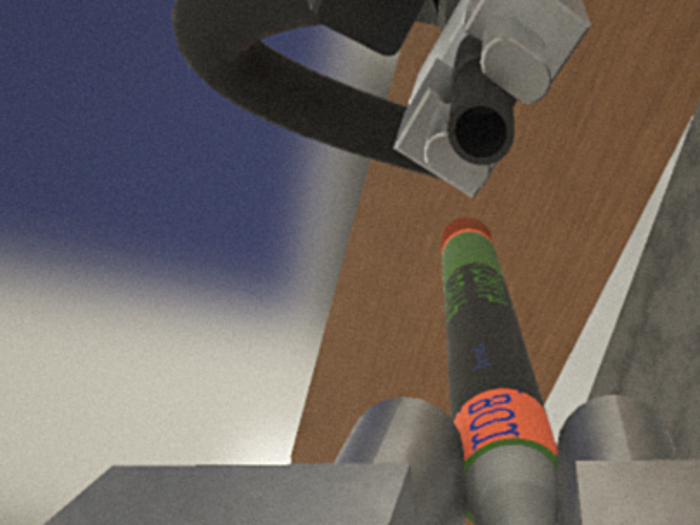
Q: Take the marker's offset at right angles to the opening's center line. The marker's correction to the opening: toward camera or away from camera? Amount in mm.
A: Toward camera, 19.7 mm.

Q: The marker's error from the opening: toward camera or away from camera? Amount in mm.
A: Away from camera, 19.7 mm.

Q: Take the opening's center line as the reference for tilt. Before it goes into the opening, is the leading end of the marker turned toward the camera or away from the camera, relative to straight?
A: away

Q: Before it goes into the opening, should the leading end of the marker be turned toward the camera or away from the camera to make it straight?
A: toward

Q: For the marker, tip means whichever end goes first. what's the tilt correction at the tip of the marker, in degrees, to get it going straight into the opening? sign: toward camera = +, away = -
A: +14°

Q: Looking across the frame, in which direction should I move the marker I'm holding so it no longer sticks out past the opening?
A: To the right.

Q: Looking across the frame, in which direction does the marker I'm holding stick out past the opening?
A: To the left.

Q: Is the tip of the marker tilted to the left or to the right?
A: The tip is tilted to the left.

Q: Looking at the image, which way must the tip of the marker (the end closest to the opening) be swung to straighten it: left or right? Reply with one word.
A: right

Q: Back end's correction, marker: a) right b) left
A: b
